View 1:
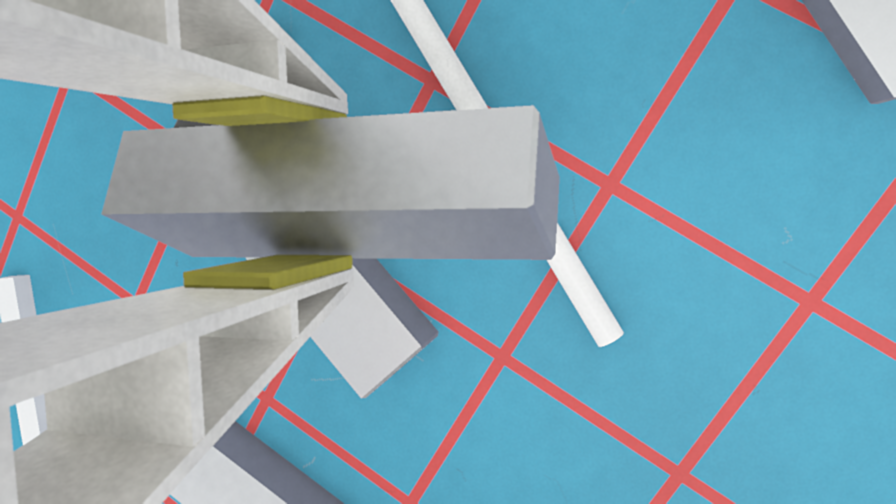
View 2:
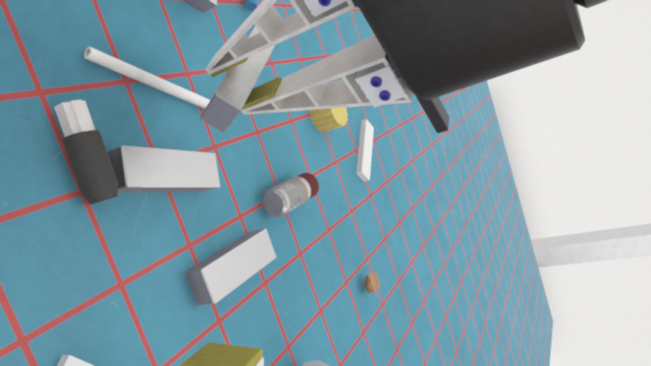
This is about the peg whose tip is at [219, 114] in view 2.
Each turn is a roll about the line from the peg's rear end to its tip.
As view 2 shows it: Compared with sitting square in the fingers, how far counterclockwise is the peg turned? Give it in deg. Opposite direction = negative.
23

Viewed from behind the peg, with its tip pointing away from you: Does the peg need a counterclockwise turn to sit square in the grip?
yes

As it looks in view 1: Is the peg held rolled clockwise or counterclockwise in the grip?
clockwise
